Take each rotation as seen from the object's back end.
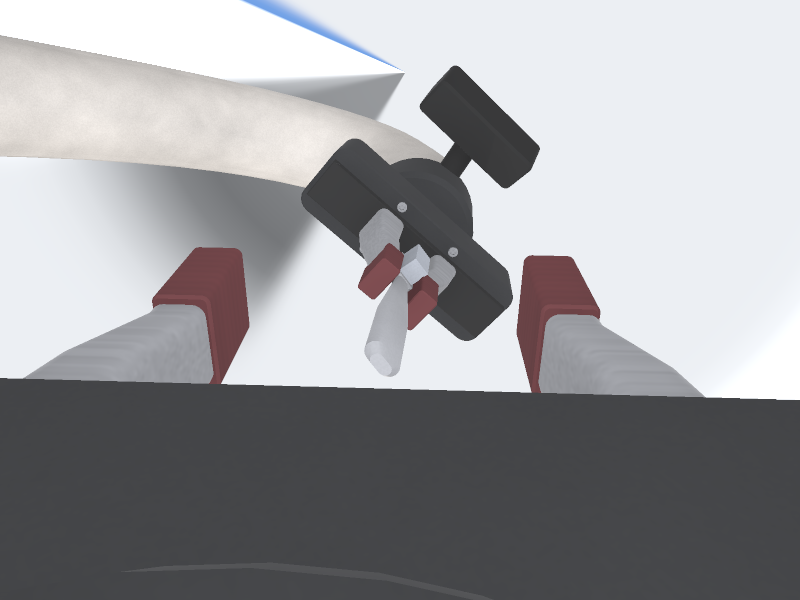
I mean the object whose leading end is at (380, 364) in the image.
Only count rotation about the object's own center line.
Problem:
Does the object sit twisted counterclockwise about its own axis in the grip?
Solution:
Yes
